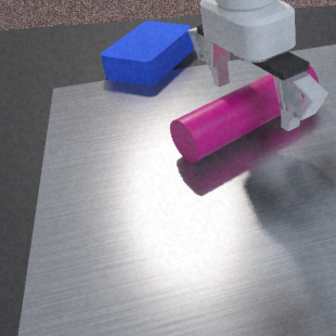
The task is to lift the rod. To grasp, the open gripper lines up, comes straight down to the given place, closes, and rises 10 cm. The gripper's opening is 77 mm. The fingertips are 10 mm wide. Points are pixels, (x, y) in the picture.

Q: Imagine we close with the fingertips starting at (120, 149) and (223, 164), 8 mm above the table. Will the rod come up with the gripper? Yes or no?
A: No
